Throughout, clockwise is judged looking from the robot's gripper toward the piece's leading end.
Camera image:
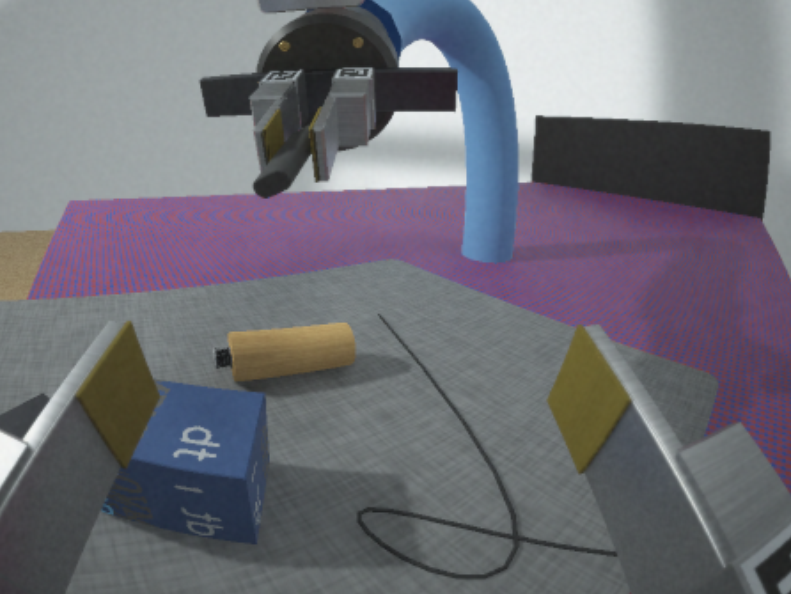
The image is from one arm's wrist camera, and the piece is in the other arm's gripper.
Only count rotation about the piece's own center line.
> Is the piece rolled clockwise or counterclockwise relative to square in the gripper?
Clockwise
